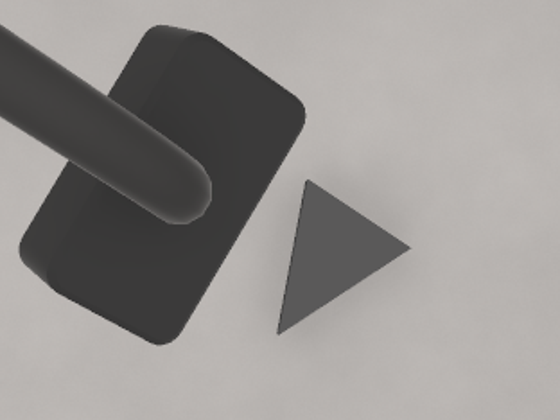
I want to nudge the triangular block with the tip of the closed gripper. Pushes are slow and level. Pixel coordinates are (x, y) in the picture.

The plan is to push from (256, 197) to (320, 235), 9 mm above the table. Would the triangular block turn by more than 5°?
Yes
